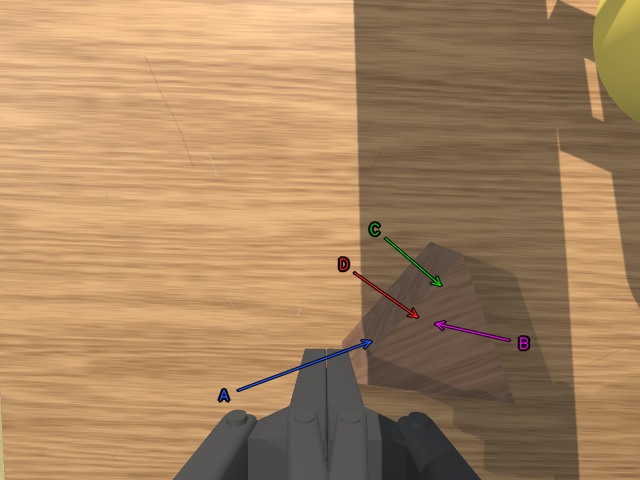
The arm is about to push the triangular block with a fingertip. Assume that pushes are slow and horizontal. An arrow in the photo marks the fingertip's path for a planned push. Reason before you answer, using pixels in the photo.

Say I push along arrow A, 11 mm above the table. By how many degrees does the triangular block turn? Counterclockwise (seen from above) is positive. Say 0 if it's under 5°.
Center of mass: [426, 329]
Path: [238, 390] to [370, 341]
The line of the push goes through the center of mass.
That leaves almost no lever to turn it.
Answer: 0
